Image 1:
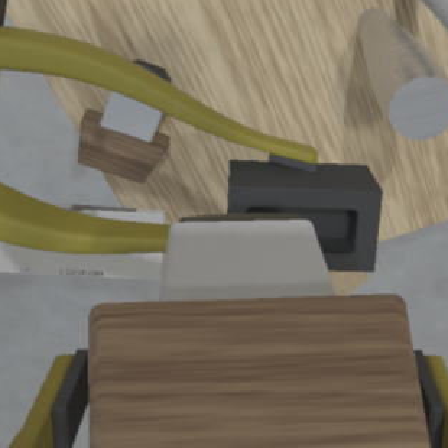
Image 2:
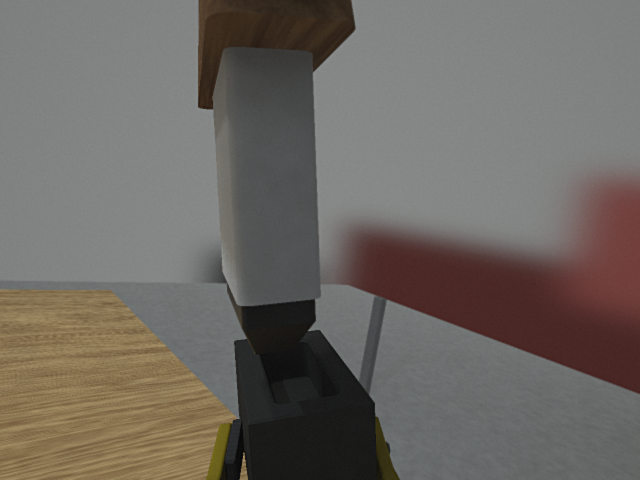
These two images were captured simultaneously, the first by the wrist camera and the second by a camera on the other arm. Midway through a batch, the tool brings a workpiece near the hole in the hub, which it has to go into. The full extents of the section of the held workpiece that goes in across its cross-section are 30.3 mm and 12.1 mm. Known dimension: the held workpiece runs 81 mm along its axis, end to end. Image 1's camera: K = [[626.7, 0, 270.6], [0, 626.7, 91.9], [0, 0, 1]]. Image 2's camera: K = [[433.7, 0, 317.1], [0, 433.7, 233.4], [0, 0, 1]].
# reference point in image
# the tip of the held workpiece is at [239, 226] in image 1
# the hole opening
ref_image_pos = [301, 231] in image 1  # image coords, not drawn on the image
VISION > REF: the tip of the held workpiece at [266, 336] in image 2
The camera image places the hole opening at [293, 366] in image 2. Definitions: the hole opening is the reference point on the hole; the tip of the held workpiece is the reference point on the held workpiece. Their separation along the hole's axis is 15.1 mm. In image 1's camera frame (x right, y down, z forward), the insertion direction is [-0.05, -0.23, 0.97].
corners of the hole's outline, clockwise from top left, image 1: [246, 207], [358, 210], [354, 254], [244, 252]
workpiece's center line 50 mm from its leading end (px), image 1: [250, 349]
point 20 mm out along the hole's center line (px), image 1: [308, 266]
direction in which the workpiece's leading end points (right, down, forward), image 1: [-0.09, -0.24, 0.97]
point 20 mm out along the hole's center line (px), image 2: [289, 286]
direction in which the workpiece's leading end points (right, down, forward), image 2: [0.04, 0.99, 0.09]
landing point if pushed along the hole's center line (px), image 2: [270, 409]
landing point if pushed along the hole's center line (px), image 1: [239, 203]
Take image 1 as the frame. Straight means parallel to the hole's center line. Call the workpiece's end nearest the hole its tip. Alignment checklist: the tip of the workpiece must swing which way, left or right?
right
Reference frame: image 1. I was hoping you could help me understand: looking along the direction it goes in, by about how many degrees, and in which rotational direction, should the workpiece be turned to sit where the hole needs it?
2.2° clockwise
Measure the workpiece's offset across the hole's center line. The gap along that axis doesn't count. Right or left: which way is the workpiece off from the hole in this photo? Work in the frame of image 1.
It's off to the left.
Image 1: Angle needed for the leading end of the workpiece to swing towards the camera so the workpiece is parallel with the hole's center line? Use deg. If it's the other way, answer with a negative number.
-1.1
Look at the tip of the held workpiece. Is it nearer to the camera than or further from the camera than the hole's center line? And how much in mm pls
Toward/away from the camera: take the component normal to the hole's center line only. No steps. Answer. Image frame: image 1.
nearer, 11 mm
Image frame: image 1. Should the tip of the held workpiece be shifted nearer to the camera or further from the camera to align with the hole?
further
